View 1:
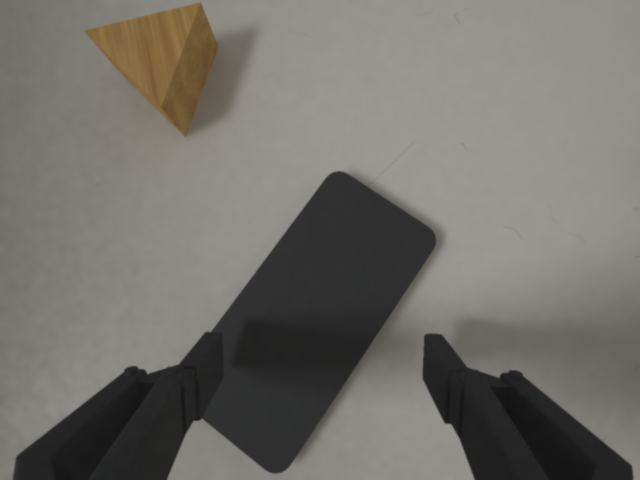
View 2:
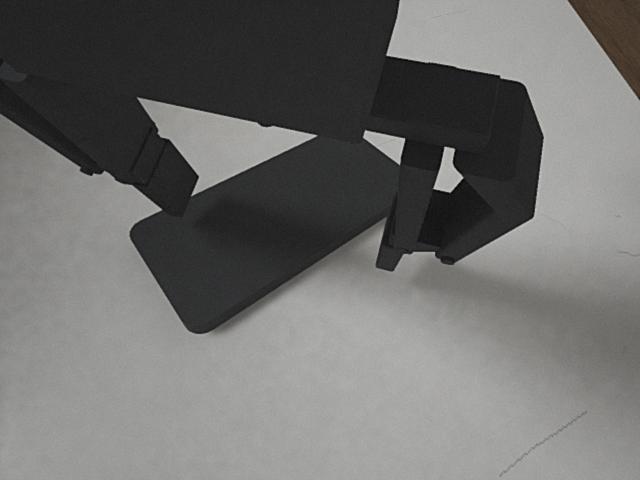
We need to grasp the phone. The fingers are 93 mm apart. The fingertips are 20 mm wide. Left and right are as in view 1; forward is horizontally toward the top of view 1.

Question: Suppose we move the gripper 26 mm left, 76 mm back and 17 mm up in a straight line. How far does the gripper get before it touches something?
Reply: All the way
